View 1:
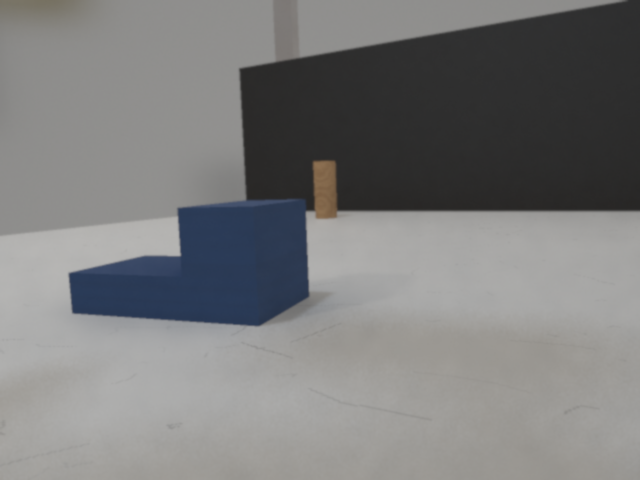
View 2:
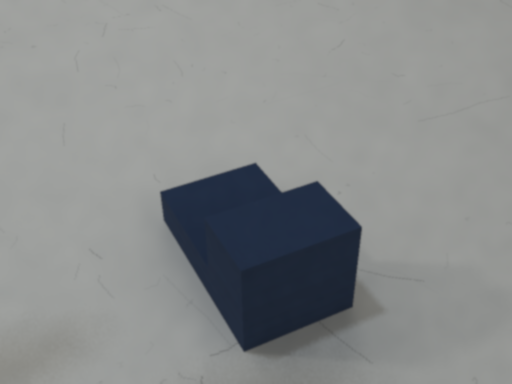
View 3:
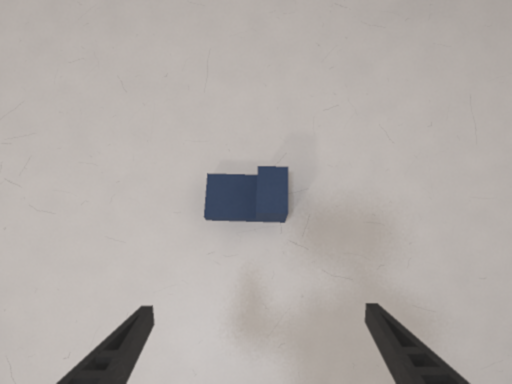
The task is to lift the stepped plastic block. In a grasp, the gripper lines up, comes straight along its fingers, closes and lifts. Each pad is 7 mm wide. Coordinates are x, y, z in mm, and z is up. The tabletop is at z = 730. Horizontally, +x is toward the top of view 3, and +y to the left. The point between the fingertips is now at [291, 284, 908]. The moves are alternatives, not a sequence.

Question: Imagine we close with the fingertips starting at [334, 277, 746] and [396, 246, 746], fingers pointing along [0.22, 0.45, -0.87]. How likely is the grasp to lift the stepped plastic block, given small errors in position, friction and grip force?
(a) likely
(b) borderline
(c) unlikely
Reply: c

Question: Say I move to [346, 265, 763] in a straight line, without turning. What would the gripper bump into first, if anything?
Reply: Nothing

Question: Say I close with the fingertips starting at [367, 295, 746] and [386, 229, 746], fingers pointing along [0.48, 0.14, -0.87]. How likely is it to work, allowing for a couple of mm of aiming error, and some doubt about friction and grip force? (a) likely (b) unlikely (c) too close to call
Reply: a

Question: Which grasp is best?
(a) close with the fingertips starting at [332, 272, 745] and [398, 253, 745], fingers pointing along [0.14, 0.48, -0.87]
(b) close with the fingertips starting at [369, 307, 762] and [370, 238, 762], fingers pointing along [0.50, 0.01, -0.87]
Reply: (b)

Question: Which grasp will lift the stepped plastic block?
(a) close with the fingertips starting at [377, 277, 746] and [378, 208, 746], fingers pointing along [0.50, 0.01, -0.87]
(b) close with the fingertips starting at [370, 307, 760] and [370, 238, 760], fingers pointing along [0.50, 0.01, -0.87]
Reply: (b)

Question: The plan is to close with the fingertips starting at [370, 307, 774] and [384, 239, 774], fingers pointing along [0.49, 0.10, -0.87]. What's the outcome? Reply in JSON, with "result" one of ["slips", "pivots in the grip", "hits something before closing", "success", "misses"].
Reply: {"result": "misses"}

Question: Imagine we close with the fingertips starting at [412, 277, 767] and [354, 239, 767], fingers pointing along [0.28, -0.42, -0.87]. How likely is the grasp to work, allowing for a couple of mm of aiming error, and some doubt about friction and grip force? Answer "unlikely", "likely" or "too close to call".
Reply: unlikely

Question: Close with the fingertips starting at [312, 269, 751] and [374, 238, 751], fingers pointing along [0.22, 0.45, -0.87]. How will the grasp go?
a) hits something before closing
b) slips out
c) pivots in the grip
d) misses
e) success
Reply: d

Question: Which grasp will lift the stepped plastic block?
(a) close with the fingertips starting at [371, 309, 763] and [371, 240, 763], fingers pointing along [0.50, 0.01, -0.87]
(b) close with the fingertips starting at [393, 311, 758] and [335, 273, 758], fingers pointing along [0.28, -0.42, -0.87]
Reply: (a)

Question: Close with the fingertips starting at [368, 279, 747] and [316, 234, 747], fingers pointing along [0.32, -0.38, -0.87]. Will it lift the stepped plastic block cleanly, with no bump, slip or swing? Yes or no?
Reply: No
